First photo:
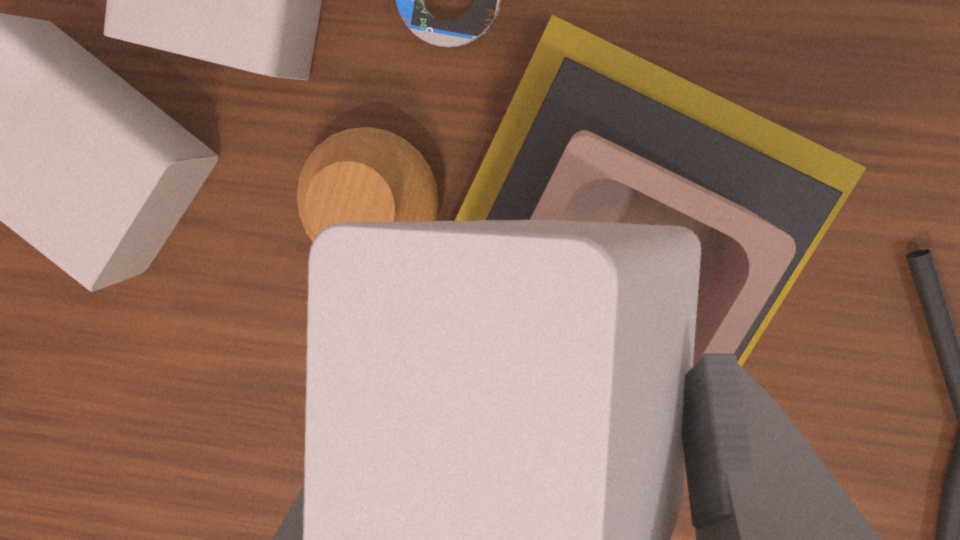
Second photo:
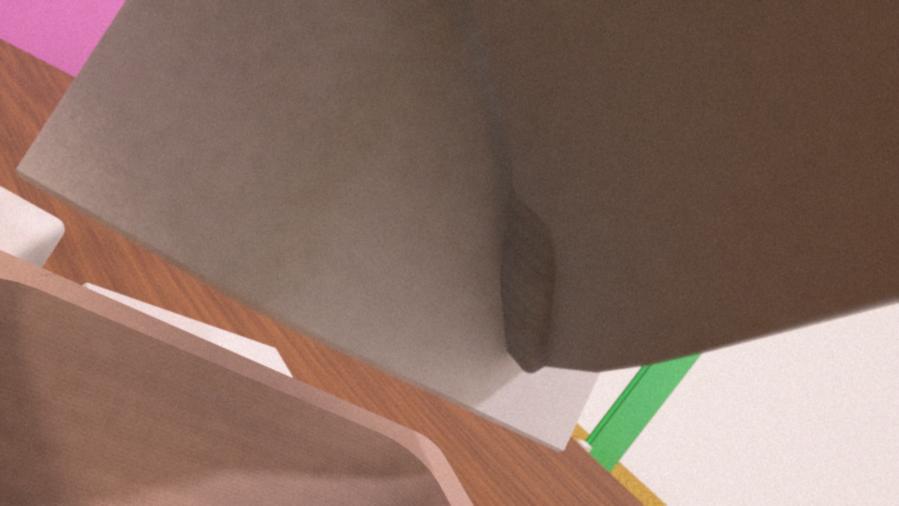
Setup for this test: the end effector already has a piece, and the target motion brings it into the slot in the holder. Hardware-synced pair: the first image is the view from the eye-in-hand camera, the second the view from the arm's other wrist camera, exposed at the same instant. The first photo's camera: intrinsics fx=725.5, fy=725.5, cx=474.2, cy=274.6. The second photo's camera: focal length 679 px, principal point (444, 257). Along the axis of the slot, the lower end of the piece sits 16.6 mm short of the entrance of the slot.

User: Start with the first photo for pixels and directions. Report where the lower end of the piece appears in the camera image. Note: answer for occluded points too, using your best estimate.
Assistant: (603, 366)
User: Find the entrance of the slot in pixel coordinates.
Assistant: (603, 338)
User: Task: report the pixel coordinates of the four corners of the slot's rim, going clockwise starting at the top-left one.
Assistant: (587, 165), (764, 253), (617, 495), (459, 414)
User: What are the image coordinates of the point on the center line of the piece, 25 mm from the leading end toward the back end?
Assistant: (569, 395)
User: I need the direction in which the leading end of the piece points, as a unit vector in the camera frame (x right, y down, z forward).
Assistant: [0.39, -0.07, 0.92]
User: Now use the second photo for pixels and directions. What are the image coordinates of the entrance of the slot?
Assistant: (254, 473)
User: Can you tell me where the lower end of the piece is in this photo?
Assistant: (341, 340)
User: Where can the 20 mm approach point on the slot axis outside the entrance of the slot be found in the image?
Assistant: (366, 315)
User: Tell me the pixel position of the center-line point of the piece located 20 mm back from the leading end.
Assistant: (435, 167)
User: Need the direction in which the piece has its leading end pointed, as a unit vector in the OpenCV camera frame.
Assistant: [-0.46, 0.88, -0.15]
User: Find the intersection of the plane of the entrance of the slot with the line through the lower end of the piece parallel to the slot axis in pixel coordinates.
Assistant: (249, 471)
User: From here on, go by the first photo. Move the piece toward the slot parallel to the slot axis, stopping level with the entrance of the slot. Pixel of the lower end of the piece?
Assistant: (601, 340)
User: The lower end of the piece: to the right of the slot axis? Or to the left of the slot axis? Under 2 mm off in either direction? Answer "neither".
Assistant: neither
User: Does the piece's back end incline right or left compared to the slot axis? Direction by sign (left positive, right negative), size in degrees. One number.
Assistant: 14
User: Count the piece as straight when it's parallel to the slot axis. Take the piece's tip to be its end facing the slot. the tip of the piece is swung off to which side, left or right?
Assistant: right
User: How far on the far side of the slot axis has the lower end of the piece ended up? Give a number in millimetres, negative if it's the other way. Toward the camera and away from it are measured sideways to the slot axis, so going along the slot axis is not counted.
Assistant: 0.5
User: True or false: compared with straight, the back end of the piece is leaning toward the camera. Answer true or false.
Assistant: true
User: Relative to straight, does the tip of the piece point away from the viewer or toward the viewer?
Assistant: away
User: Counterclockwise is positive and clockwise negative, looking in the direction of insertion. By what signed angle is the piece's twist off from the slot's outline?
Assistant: +25°
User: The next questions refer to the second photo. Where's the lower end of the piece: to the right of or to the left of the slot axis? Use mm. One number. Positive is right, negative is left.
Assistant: -0.5
